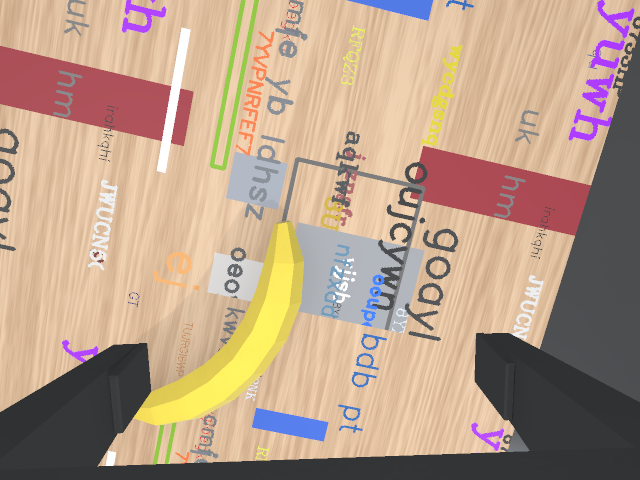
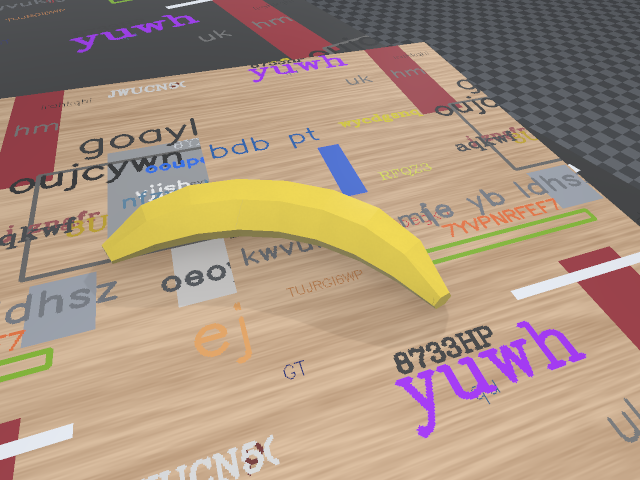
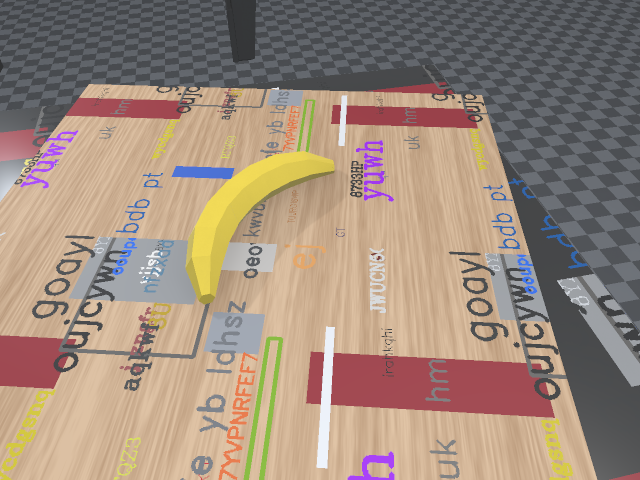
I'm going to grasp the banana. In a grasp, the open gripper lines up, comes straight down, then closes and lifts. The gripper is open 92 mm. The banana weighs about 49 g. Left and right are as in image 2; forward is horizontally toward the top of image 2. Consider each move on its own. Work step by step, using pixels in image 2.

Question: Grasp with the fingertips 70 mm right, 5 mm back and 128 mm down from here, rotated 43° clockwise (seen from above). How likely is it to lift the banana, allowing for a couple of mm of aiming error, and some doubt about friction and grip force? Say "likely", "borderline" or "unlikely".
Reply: Open fingertips: (281, 309) and (321, 163)
Their height above the table: 2 mm
Way in: clear.
The fingers overlap it by 20 mm from their tips.
Width at the pads: 26 mm
Once gripped, the pads press on it head-on.
Weight: about 49 g
Center of mass: (280, 223), 11 mm horizontally from the middle of where it's gripped
The pads can hold that.
Answer: likely

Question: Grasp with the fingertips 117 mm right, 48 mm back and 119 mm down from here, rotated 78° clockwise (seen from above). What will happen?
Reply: Open fingertips: (344, 372) and (491, 229)
Their height above the table: 12 mm
Way in: clear.
The fingers overlap it by 2 mm from their tips.
They meet a corner or a slope.
That's too steep for friction to hold.
Answer: It slips out of the fingers as they lift.

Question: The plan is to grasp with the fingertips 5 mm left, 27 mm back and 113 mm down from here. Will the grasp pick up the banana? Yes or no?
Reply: Open fingertips: (84, 172) and (148, 321)
Their height above the table: 18 mm
Way in: clear.
Between the pads: nothing. They close 4 mm short of it.
Answer: No

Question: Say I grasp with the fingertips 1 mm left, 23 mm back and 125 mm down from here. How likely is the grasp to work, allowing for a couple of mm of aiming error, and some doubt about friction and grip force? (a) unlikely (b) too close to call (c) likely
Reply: Open fingertips: (106, 186) and (172, 328)
Their height above the table: 6 mm
Way in: clear.
The fingers overlap it by 12 mm from their tips.
Width at the pads: 19 mm
Once gripped, the pads press on it about 15° from head-on.
Weight: about 49 g
Center of mass: (280, 223), 63 mm horizontally from the middle of where it's gripped
The pads can hold that.
Answer: c
